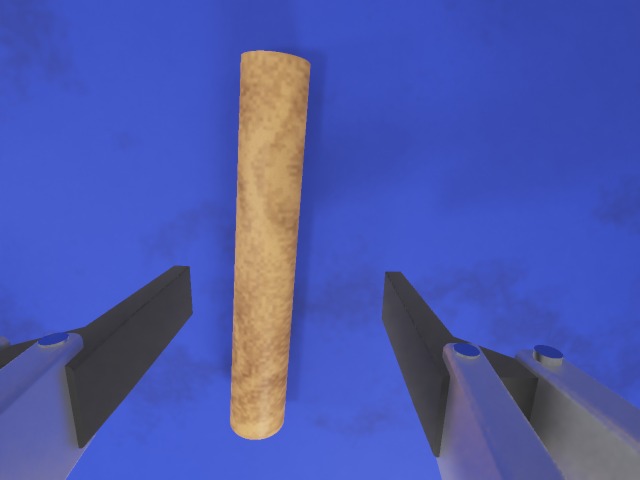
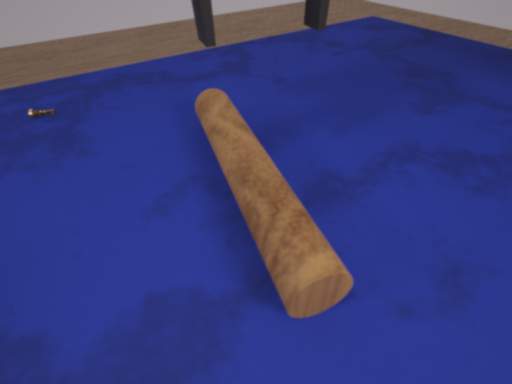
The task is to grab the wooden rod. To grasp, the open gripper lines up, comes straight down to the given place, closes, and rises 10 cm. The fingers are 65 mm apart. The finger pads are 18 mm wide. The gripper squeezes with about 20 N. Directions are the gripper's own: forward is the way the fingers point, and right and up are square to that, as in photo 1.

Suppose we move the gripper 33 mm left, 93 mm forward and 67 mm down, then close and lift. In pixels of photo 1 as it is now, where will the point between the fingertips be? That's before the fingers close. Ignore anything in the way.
(249, 332)

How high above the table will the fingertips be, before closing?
8 mm

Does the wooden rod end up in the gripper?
Yes.
